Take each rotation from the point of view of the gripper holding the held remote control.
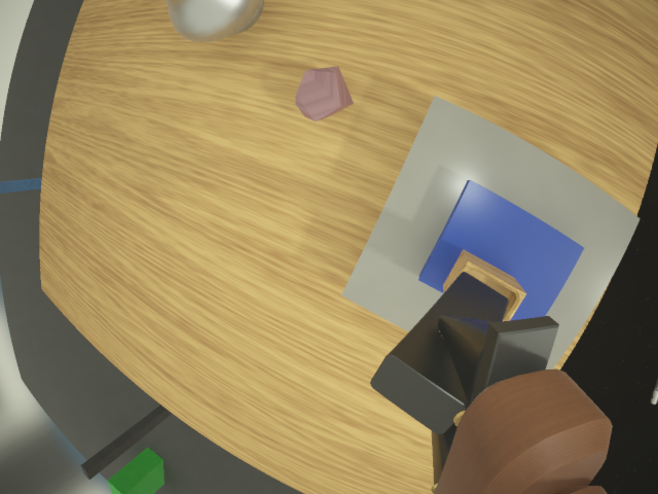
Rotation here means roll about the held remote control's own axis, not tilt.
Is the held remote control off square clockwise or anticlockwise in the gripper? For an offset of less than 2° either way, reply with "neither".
clockwise
